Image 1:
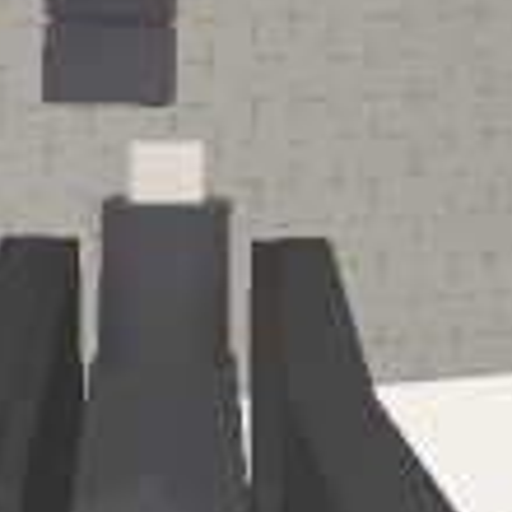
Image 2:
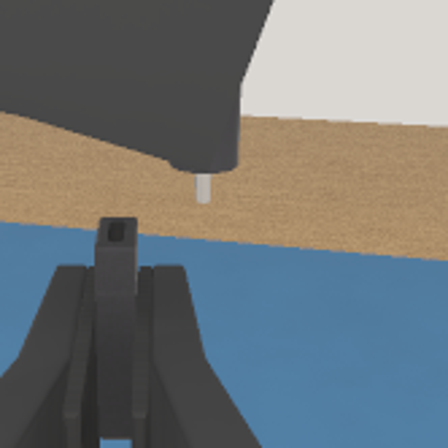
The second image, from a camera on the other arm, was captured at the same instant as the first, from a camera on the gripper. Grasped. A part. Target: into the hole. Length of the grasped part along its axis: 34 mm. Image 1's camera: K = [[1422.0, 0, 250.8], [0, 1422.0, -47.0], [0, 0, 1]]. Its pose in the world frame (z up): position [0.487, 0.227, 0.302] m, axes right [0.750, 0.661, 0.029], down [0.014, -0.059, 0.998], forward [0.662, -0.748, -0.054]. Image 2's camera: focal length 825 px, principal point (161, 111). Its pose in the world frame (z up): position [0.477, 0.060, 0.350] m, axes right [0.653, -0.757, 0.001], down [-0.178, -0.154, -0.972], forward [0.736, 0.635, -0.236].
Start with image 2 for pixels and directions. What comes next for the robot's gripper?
Move the part 12.1 mm left and 4.0 mm toward the camera. Then push it straight in.

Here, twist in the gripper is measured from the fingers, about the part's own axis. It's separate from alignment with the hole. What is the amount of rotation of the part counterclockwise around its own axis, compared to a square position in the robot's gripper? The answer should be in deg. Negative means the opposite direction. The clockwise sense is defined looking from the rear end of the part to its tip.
0
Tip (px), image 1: (166, 140)
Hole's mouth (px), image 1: (110, 103)
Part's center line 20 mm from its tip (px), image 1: (164, 371)
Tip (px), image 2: (202, 194)
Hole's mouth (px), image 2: (116, 231)
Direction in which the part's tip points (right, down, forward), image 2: [0.00, 0.96, 0.27]
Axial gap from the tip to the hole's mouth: 3.8 mm
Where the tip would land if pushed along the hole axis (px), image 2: (202, 219)
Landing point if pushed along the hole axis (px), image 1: (167, 97)
